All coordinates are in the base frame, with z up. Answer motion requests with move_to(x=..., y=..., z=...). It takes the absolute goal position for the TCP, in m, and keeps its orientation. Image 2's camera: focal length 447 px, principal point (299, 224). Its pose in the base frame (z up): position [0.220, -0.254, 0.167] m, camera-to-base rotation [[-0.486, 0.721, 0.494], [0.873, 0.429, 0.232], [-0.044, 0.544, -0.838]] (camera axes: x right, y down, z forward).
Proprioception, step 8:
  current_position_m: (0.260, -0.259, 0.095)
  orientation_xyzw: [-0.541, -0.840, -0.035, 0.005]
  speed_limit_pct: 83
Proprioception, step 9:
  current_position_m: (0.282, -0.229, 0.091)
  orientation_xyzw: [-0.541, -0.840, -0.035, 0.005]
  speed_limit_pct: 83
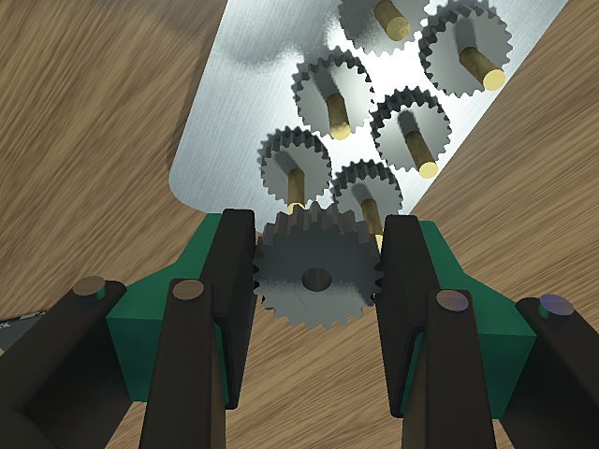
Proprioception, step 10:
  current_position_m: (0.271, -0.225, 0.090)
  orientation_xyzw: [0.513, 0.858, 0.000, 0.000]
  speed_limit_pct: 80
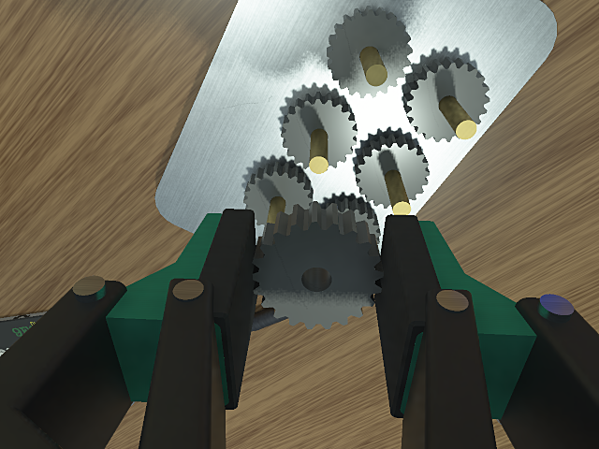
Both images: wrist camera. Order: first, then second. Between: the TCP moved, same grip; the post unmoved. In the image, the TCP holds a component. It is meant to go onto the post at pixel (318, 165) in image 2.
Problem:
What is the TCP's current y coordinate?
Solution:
-0.225 m

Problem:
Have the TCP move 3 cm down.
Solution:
move_to(x=0.271, y=-0.225, z=0.060)
